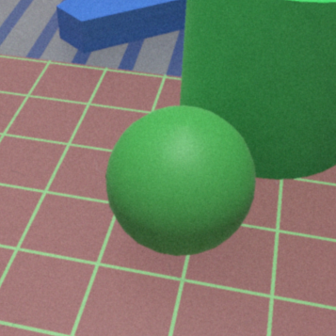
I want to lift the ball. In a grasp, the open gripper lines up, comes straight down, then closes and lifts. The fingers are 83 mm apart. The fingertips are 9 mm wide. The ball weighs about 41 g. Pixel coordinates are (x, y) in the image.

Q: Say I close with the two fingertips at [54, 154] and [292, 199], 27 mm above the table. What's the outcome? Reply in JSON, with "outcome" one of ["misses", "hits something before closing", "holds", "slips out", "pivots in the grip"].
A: {"outcome": "holds"}
